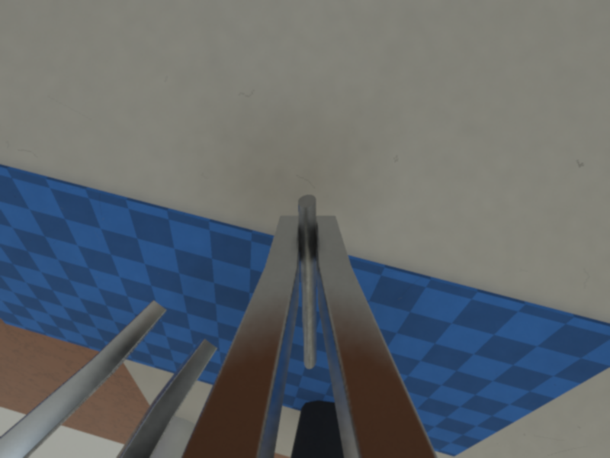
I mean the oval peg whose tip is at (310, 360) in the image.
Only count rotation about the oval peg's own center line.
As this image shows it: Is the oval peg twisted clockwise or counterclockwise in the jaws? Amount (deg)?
13° clockwise
